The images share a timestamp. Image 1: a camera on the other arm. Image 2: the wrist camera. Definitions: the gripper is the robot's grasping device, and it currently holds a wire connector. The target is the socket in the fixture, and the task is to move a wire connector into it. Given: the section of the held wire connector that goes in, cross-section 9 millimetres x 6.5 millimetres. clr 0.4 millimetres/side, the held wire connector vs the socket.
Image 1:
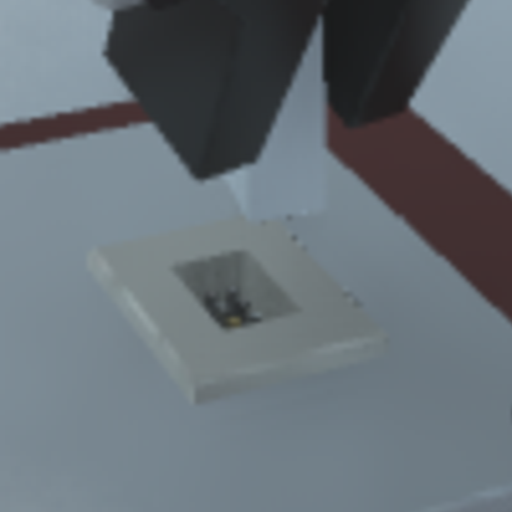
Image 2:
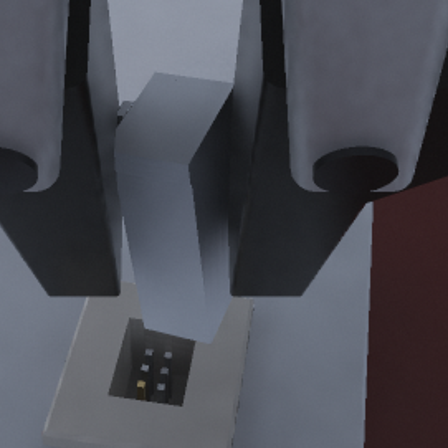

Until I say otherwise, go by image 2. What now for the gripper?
Swing the wire connector's top 6 degrees right, pivoting on its leading end. Twist it 12 degrees counterclockwise, as seen from its top. Move the wire connector 3.9 mm left and 0.9 mm closer to the camera. Then push it straight in.
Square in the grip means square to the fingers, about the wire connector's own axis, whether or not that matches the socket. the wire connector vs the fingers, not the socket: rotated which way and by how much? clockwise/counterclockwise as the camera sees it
clockwise, 22°
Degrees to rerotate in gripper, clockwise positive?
-22°
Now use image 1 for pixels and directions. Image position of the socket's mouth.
(234, 288)
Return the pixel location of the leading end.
(271, 189)
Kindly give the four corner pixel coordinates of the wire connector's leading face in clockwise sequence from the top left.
(218, 167), (291, 154), (326, 212), (249, 226)
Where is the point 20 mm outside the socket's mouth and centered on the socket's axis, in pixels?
(251, 73)
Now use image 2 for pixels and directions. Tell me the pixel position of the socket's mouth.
(154, 360)
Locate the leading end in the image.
(195, 302)
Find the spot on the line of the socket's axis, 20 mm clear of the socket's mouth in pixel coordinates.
(150, 216)
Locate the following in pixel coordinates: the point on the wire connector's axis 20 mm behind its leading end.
(173, 134)
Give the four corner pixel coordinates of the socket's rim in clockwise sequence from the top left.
(129, 317), (198, 327), (182, 406), (107, 395)
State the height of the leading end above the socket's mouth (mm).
7.7 mm
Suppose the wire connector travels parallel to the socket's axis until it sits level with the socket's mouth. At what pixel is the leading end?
(194, 352)
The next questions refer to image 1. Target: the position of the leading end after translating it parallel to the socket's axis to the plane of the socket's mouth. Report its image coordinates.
(264, 269)
